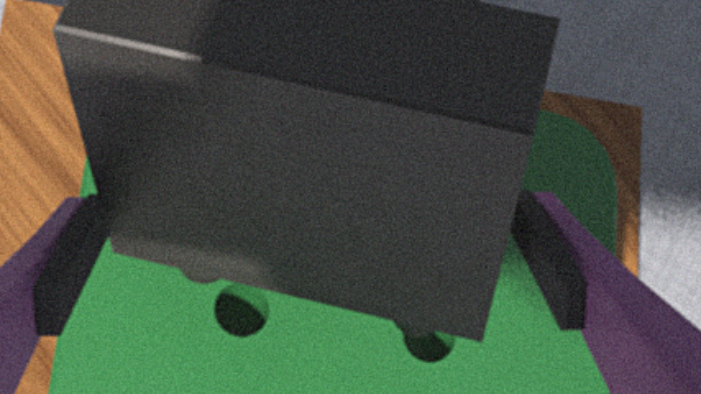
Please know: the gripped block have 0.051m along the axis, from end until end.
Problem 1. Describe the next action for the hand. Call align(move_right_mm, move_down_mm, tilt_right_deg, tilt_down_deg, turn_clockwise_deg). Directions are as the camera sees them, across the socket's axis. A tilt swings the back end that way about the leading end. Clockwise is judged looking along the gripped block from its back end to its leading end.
align(8.1, -0.5, 11, 15, -11)
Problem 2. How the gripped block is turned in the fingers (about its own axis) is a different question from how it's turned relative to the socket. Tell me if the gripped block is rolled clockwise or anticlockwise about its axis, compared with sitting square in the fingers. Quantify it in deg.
16° clockwise
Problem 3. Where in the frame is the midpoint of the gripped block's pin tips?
[310, 288]
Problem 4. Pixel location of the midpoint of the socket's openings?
[336, 322]
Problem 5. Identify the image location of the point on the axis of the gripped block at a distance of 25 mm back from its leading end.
[309, 178]
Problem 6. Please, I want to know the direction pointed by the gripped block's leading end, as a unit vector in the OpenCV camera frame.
[0.00, 0.51, 0.86]
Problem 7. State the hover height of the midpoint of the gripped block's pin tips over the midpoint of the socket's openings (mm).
23.0
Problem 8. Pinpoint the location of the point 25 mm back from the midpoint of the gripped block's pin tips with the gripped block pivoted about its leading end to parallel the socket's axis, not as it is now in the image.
[355, 236]
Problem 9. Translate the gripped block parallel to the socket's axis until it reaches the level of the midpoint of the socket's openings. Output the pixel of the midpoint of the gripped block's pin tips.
[279, 324]
